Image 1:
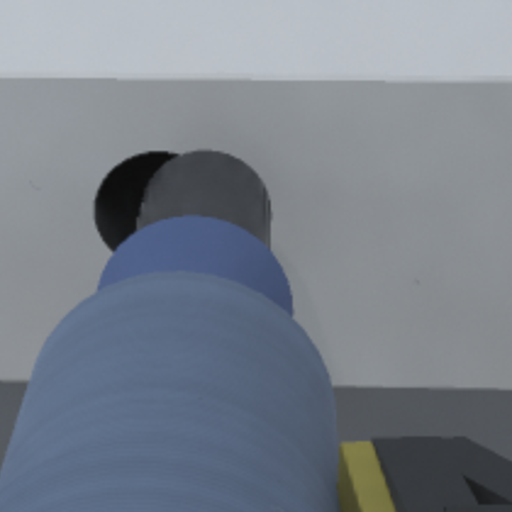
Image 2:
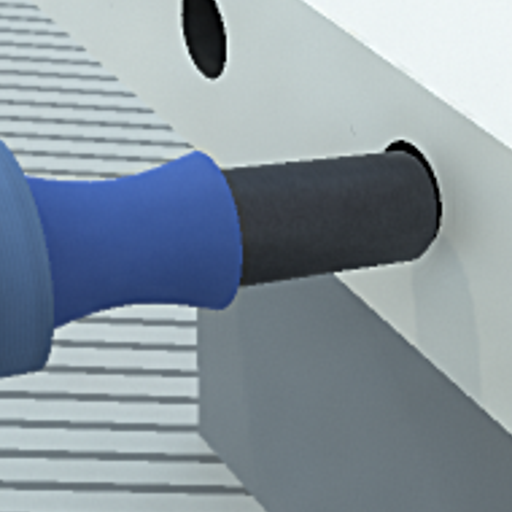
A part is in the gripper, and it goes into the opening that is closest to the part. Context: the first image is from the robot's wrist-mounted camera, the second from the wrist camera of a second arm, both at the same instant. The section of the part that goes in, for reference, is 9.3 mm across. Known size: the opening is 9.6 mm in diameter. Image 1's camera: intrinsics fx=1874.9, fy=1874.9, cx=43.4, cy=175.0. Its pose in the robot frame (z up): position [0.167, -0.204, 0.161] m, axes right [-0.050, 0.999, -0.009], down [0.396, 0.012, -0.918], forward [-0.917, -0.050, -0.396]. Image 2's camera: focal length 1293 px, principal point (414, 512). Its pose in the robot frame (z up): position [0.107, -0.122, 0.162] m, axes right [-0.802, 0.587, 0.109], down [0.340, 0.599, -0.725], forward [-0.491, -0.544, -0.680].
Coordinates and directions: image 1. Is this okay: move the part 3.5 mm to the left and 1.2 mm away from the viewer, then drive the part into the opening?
Not yet. Tilt the part's back end 4° to the right and 5° away from the viewer, pivoting on its leading end. Then make that move, and guide it straight in.
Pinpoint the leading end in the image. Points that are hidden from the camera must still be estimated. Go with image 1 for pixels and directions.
(206, 209)
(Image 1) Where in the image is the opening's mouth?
(158, 211)
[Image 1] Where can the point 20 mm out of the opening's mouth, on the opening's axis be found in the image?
(160, 339)
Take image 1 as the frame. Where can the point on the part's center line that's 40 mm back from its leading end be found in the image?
(174, 459)
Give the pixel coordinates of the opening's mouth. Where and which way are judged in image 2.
(408, 195)
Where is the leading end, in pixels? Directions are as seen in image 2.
(407, 206)
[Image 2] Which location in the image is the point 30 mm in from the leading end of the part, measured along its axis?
(73, 249)
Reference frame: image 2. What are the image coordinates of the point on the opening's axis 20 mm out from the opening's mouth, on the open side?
(212, 248)
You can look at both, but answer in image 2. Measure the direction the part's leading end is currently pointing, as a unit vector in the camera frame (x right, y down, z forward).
[0.83, -0.23, 0.51]
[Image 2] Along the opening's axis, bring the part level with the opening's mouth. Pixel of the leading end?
(433, 199)
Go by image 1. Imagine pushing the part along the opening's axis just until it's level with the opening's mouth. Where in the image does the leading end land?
(205, 194)
